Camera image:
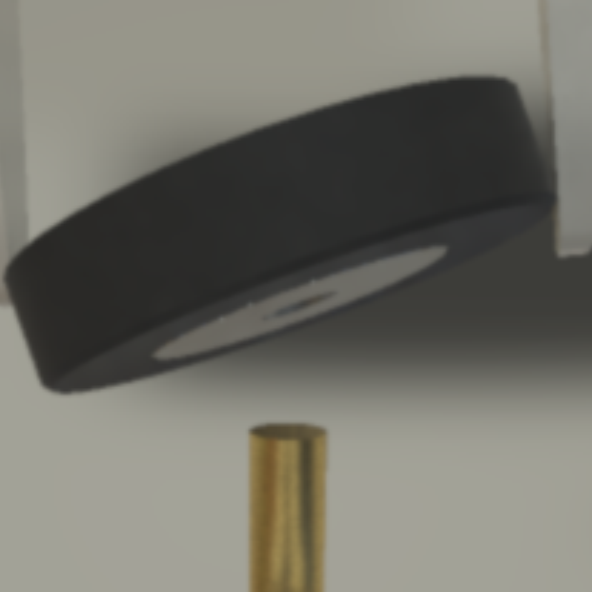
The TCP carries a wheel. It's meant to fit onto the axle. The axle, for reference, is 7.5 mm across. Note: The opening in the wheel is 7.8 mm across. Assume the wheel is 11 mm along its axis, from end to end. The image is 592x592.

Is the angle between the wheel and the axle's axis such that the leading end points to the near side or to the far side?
near side
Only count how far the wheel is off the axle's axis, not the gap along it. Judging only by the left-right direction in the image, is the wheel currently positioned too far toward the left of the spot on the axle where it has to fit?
No
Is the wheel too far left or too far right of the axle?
right
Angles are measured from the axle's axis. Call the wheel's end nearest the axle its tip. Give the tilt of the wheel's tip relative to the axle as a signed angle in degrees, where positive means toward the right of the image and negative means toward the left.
+20°
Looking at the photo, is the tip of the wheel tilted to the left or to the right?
To the right.
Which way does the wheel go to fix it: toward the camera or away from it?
Toward the camera, 5 mm.
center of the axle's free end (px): [288, 431]
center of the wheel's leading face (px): [299, 305]
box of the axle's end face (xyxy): [249, 422, 327, 440]
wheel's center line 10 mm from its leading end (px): [264, 208]
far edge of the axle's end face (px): [288, 422]
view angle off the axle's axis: 77°
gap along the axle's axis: 11 mm
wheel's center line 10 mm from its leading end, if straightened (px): [300, 200]
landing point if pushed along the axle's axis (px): [298, 419]
